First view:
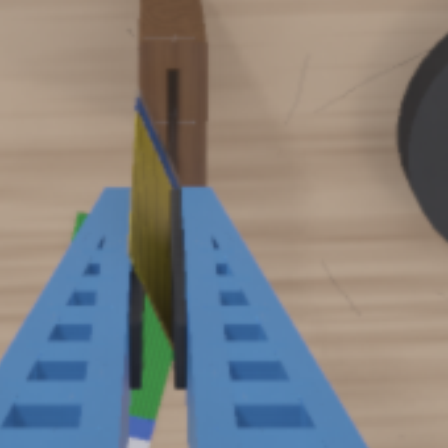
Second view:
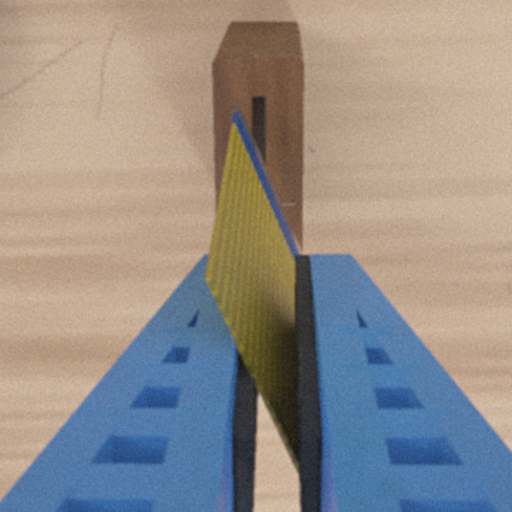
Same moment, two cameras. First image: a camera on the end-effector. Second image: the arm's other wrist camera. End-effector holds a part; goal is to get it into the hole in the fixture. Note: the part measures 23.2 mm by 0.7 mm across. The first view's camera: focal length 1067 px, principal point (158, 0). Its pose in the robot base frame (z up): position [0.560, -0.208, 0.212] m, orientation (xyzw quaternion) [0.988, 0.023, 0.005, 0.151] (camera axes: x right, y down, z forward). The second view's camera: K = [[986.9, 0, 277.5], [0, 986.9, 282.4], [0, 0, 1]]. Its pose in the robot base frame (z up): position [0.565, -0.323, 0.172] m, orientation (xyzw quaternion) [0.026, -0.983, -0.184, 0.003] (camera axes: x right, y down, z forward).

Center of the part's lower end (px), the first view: (163, 147)
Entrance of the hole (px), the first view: (173, 135)
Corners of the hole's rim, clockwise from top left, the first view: (167, 70), (178, 70), (178, 198), (167, 198)
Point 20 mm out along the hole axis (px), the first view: (175, 189)
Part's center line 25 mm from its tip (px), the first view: (164, 213)
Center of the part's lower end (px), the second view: (270, 184)
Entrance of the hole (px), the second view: (259, 187)
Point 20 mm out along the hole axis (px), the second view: (255, 233)
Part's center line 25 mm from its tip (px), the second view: (269, 253)
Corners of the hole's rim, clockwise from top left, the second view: (251, 97), (265, 97), (266, 271), (253, 271)
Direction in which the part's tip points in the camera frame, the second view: [0.00, -0.40, 0.92]
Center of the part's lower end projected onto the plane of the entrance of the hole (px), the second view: (271, 179)
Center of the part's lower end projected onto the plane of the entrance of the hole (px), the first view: (163, 141)
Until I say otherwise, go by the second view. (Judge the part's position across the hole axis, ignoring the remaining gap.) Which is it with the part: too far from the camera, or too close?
Too close to the camera, 1.2 mm.
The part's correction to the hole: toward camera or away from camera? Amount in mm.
Away from camera, 1.2 mm.
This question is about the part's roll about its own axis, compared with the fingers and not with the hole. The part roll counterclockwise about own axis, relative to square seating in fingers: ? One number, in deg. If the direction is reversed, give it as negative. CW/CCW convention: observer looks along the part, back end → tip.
+22
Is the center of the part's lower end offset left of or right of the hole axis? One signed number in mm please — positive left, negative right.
-1.6
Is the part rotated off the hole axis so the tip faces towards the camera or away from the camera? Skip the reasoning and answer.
Towards
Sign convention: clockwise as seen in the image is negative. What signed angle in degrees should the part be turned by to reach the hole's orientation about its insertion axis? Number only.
-22
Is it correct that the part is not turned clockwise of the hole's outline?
Yes
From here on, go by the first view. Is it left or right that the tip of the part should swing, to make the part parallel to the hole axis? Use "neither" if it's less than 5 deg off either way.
neither
